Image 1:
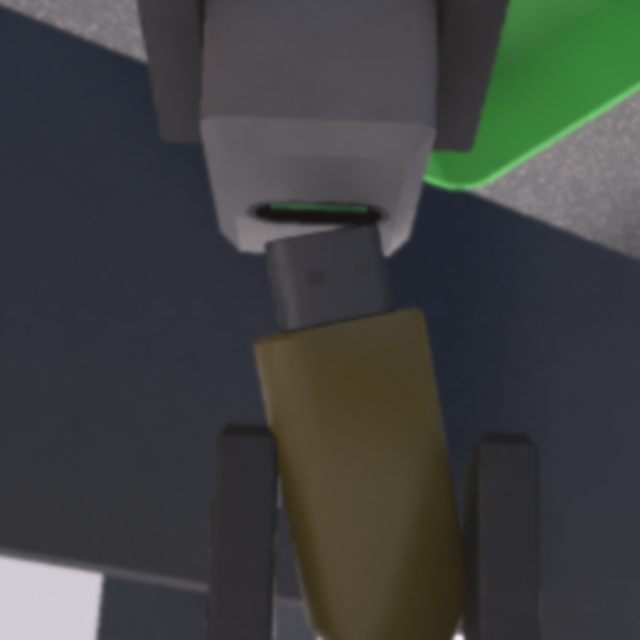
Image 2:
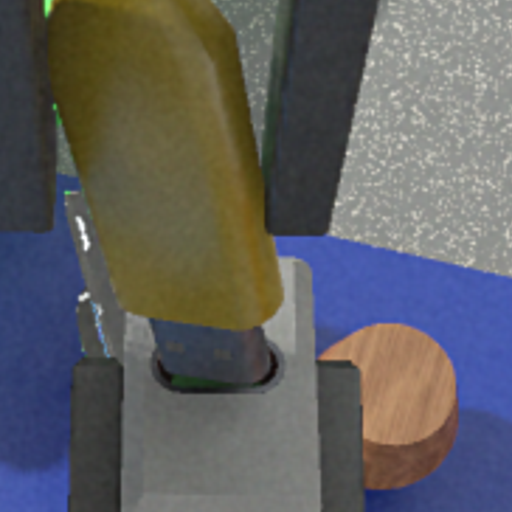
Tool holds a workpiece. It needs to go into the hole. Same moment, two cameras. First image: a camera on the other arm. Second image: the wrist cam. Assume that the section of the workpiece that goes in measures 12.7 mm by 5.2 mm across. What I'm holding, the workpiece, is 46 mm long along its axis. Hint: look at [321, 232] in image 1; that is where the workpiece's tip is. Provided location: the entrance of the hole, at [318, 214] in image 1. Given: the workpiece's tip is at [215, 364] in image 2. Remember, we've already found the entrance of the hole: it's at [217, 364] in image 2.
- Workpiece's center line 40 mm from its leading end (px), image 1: [390, 604]
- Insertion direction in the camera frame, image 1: [0.03, -0.98, 0.18]
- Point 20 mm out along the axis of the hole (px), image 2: [226, 258]
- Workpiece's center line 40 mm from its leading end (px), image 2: [135, 40]
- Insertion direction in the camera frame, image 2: [-0.01, 0.40, 0.92]
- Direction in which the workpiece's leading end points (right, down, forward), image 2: [0.21, 0.61, 0.76]
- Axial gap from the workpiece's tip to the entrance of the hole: 3 mm
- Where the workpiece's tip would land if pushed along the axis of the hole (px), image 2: [214, 376]
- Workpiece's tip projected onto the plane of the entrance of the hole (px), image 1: [322, 209]
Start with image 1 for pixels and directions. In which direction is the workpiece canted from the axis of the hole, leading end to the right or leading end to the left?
Left
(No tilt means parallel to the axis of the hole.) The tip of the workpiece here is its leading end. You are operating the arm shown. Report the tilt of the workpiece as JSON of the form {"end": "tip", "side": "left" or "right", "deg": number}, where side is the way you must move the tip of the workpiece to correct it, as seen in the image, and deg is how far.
{"end": "tip", "side": "right", "deg": 12.5}
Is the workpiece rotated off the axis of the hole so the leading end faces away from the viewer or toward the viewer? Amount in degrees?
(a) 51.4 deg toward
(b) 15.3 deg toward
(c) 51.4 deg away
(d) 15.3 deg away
b
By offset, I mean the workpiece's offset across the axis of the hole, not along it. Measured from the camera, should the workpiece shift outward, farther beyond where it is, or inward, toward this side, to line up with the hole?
Outward
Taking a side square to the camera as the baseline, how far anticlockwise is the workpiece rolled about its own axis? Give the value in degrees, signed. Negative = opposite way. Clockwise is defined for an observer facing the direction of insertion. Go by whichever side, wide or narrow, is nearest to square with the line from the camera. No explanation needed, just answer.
-24.8
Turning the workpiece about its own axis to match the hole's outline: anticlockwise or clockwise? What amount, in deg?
Anticlockwise, 22.1 deg
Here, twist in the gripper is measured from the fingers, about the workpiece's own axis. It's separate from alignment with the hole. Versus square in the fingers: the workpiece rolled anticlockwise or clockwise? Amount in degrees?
Clockwise, 23.8 deg
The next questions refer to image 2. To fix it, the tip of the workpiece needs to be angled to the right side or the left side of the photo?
It needs to be angled to the left side.
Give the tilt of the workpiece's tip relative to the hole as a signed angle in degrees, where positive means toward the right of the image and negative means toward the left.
+13.7°
